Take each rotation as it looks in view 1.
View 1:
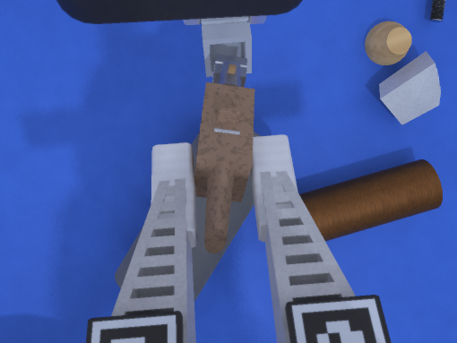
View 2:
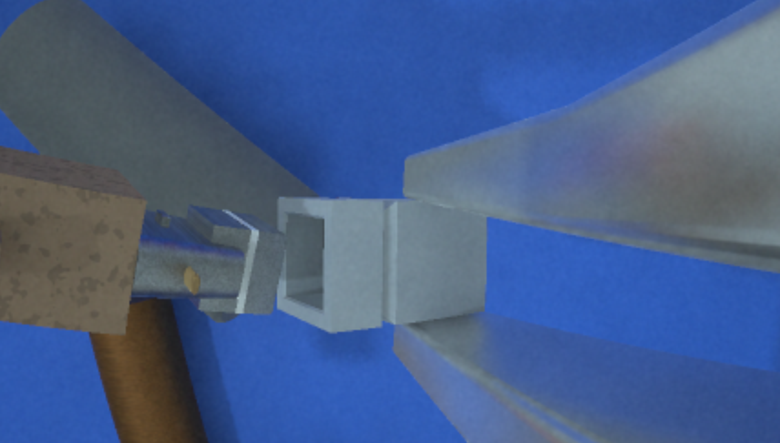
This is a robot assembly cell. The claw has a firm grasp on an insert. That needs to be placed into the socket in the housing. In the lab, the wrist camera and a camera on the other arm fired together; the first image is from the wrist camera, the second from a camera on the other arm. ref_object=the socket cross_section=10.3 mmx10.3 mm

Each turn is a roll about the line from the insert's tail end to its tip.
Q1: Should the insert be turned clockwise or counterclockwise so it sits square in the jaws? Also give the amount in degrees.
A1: Counterclockwise, 10 degrees
